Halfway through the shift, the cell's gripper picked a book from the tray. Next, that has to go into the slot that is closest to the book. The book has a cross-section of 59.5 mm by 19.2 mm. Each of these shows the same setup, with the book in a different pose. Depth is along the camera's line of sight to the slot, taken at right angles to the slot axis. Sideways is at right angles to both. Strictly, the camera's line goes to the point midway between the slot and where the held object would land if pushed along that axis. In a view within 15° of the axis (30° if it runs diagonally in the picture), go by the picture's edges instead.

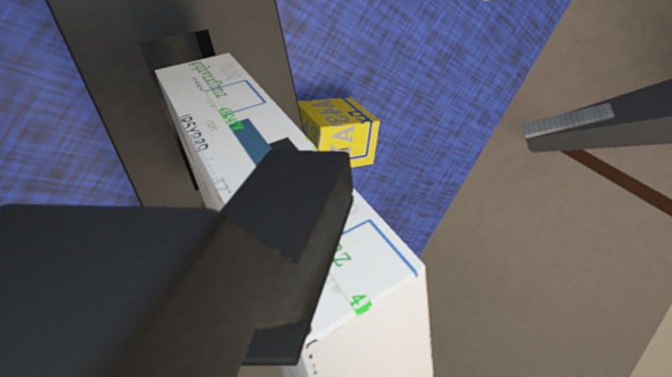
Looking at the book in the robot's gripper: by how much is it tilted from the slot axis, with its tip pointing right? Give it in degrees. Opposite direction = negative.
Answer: 0.0

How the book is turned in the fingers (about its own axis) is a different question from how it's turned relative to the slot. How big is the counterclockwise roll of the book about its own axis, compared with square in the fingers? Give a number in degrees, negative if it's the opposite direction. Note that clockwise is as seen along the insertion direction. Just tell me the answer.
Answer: 2.8

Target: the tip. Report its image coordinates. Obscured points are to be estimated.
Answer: [220, 144]

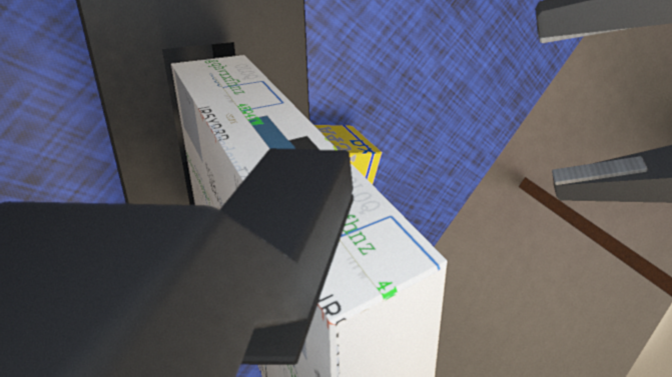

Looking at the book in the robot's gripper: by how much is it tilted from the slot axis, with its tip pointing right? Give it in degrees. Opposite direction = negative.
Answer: 0.0

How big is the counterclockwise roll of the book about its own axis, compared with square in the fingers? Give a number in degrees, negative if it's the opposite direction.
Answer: -5.2

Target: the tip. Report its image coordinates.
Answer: [220, 145]

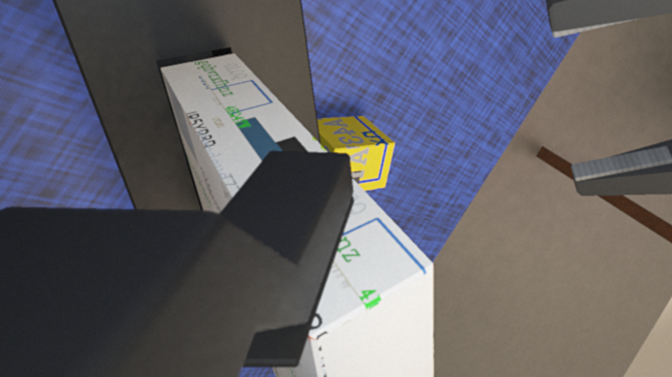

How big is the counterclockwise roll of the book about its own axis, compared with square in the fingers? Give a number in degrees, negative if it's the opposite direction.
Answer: 0.0

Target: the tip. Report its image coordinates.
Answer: [220, 144]

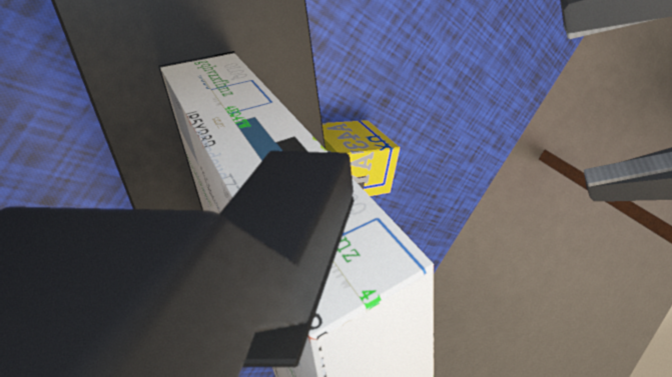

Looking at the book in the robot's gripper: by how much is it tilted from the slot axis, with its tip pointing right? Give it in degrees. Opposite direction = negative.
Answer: 0.0

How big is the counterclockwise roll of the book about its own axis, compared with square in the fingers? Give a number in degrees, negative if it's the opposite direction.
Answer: 0.0

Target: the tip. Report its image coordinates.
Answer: [220, 144]

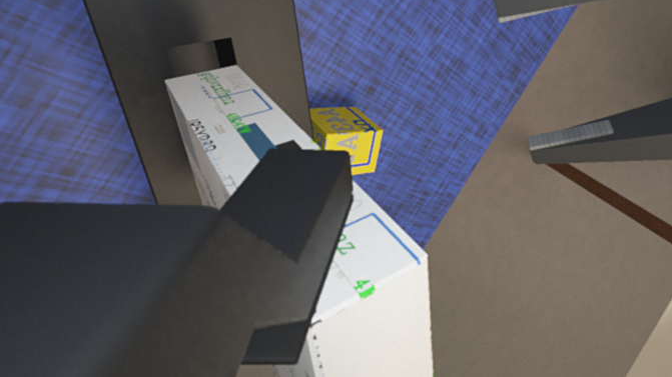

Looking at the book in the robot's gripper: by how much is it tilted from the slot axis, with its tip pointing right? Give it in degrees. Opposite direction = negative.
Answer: 0.0

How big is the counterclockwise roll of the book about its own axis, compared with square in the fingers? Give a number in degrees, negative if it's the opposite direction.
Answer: 0.0

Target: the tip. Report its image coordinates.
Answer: [224, 156]

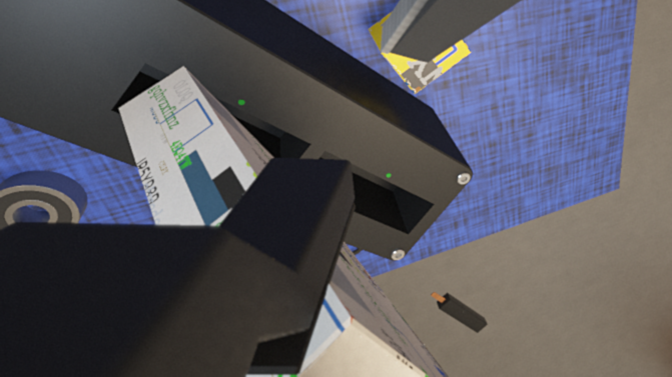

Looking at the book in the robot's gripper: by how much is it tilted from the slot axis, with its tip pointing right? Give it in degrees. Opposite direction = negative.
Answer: -17.7

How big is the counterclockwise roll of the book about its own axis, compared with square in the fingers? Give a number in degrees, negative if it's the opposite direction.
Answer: 25.5

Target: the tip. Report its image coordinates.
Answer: [221, 150]

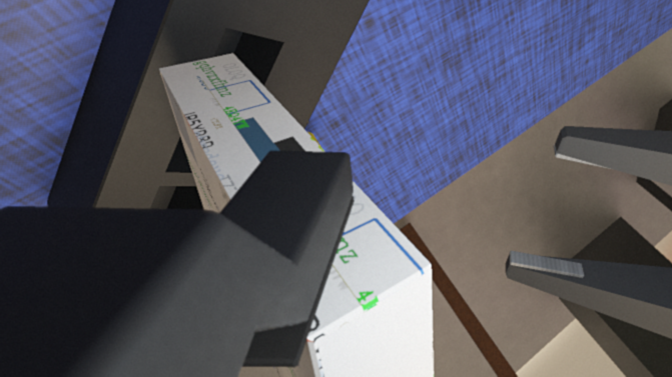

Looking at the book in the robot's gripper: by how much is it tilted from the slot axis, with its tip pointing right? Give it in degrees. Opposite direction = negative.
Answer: -4.3

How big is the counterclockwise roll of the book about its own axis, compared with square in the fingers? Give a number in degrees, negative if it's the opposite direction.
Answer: 0.8

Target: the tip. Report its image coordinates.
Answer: [220, 144]

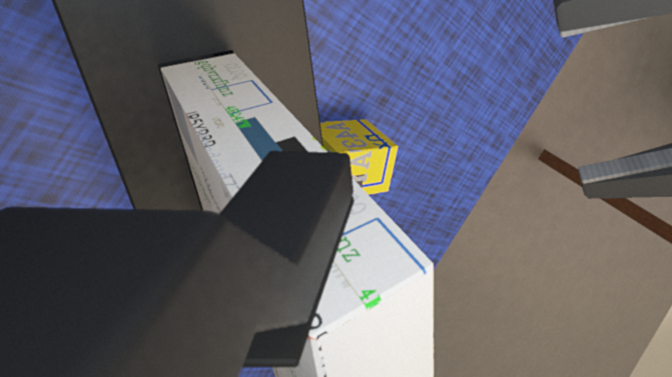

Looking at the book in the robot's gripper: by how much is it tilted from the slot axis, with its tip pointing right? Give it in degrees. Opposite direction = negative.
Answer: 0.0

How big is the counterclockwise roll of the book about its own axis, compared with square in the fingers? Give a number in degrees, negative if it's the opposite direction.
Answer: 0.0

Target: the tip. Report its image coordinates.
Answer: [220, 144]
